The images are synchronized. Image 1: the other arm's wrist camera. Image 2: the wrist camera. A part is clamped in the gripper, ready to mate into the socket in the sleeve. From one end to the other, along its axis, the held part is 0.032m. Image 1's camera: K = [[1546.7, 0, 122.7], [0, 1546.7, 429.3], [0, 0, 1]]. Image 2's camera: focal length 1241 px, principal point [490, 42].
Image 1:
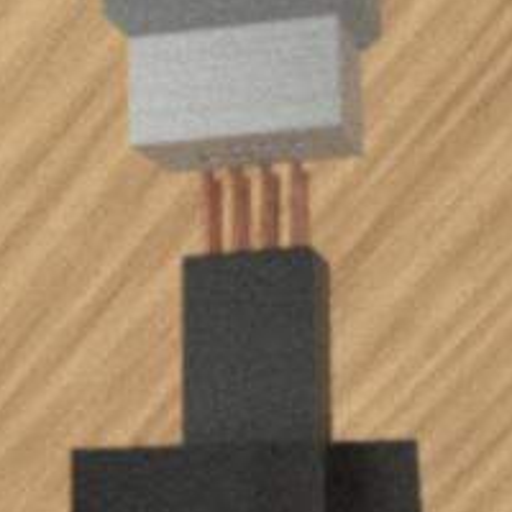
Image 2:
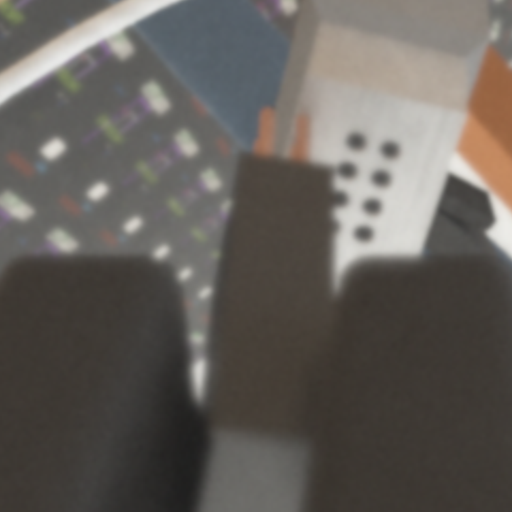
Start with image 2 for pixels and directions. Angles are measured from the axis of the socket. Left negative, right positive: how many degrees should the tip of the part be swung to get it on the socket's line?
5°
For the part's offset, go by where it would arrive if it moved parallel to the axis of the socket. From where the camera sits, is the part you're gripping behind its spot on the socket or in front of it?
In front
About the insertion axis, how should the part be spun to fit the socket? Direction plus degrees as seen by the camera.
CW 2°
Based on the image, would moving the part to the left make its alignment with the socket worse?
Yes
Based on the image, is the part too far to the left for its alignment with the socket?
Yes
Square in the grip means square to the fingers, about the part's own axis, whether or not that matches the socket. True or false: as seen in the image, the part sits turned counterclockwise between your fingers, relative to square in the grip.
False
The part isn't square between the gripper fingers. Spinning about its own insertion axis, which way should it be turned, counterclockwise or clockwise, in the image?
counterclockwise
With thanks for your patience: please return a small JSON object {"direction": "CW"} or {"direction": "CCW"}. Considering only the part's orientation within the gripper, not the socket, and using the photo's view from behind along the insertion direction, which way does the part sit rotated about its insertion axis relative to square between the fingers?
{"direction": "CW"}
